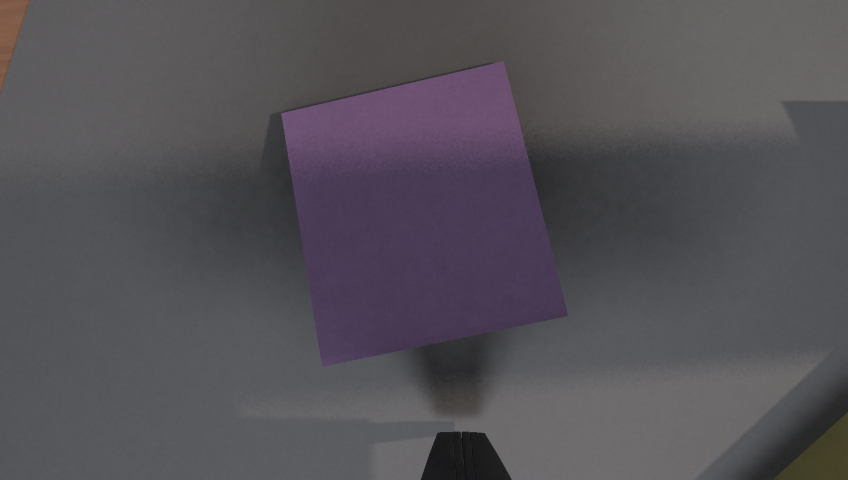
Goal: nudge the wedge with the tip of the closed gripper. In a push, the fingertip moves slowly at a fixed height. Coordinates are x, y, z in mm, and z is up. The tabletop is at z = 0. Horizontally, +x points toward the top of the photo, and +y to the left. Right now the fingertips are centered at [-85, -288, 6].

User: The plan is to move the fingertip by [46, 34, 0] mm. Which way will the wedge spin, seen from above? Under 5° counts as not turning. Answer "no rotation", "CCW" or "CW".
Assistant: CW

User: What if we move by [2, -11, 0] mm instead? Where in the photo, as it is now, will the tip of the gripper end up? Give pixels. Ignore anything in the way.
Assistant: [499, 430]

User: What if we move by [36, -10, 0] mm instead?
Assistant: [497, 319]
